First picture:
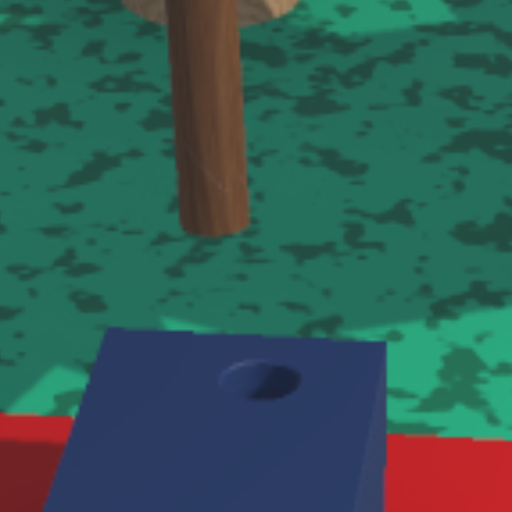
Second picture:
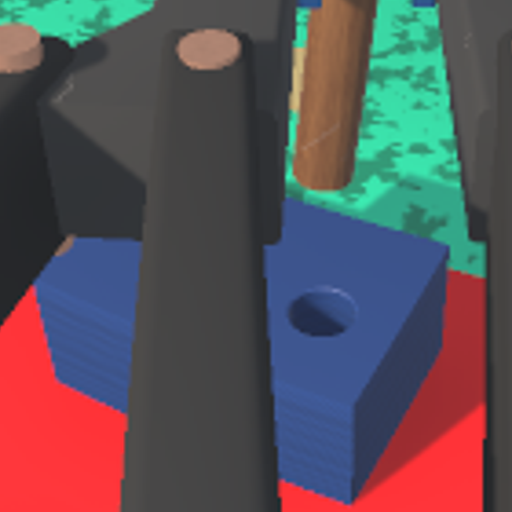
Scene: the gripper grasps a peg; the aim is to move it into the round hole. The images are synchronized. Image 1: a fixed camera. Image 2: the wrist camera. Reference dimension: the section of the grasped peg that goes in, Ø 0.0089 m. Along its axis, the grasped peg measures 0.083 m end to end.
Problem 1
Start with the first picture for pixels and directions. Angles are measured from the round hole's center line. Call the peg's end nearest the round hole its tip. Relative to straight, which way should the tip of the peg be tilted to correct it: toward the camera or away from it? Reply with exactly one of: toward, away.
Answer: away
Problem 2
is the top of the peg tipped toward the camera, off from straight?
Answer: no
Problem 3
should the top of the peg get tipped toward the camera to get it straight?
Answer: yes
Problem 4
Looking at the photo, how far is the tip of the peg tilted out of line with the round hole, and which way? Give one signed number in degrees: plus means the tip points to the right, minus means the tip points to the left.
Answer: 2°
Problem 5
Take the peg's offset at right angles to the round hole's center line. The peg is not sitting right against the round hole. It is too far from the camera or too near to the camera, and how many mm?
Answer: Too near to the camera, by 1.4 mm.
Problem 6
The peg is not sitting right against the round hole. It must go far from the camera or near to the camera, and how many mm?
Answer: Far from the camera, by 1.4 mm.
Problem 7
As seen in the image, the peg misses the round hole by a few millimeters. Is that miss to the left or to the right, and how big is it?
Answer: To the left, 5.5 mm
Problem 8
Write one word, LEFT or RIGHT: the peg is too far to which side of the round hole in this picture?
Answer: LEFT
